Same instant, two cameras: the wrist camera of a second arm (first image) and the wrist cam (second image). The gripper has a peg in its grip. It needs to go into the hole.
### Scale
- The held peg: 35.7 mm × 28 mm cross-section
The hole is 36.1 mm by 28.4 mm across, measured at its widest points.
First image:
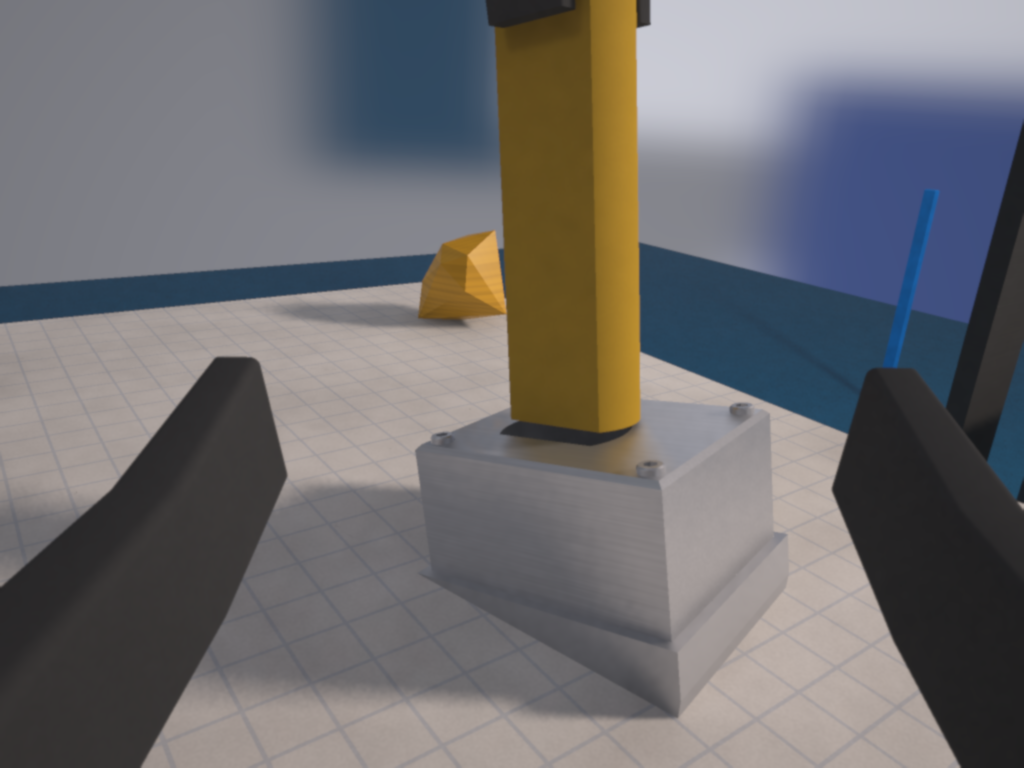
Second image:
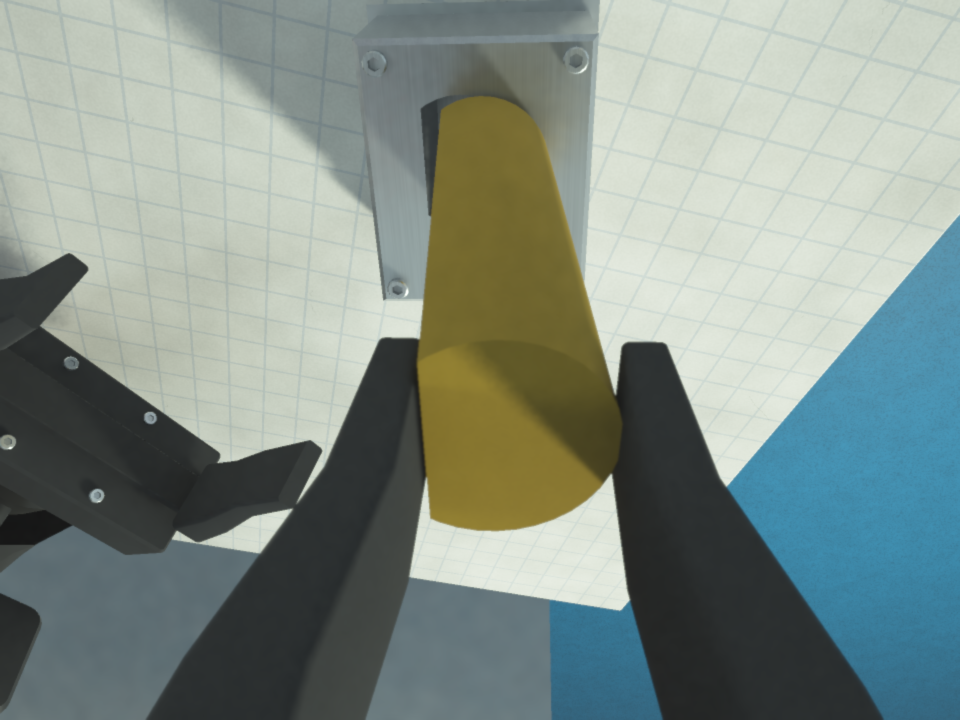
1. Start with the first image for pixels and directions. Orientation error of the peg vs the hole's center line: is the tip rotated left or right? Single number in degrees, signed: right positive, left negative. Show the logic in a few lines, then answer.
Tip at [574, 418]
50 mm back along its center line: [570, 233]
If it were straight, that would be at [558, 234]
The difference has a component of 11.8 px right
At about 3.81 px/mm, that's 11.8 / 3.81 = 3.1 mm
Its tail end leans asin(3.1 / 50) = 4° that way, so its tip points left
Final answer: -4

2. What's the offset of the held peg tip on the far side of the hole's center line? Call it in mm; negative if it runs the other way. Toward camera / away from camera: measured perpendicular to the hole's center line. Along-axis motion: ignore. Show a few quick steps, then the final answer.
The first image: tip at [574, 418], hole at [565, 428]
The second image: tip at [481, 164], hole at [462, 163]
Let g be the gap along the axis, d the offset away from the first image's camera, and s the offset to the right in the first image
s ≈ 2.9 mm
In the first image it looks 2.7 mm out along the axis: 0.96 g + 0.28 d = 2.7
In the second image it looks -1.0 mm out along the axis: 0.33 g - 0.74 d + 0.59 s = -1.0
Solving: g = 1.5 mm, d = 4.4 mm
Final answer: 4.4

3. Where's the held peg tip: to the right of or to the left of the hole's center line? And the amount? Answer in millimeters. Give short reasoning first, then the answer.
Tip at [574, 418], hole at [565, 428]
Gap along the axis ≈ 1.5 mm
Pushed straight in, it lands at [575, 423]
Its miss has a component of 10.5 px right
Scale that way ≈ 3.66 px/mm
Offset = 10.5 / 3.66 = 2.9 mm
Final answer: Right, 2.9 mm

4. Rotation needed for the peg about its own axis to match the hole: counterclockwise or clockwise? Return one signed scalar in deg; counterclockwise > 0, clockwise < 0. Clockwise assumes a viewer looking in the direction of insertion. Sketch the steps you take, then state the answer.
Across its tip, its midline runs from [524, 411] to [630, 425]
Matched to the hole, that would run from [524, 411] to [631, 425]
So it's rolled about 1° clockwise
Final answer: 1

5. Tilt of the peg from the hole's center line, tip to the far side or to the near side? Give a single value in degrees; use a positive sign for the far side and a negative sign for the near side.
-3
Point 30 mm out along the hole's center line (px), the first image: [555, 319]
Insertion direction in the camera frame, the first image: [0.10, 0.97, 0.22]
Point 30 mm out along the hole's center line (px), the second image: [452, 206]
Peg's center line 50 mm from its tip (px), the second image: [485, 248]
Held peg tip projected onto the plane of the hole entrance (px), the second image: [481, 162]

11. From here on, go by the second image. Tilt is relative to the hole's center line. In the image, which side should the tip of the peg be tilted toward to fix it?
Right

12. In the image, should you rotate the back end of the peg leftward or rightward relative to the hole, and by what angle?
Leftward, 4°

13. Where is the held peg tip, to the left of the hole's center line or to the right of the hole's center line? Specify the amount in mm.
Right, 5.0 mm

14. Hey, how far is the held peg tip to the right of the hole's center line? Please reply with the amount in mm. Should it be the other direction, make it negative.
5.0
